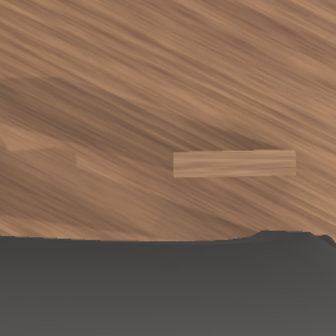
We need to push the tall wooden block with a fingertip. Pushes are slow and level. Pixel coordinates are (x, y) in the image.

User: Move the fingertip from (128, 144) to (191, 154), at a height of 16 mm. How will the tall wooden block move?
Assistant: It slides along with almost no turn.
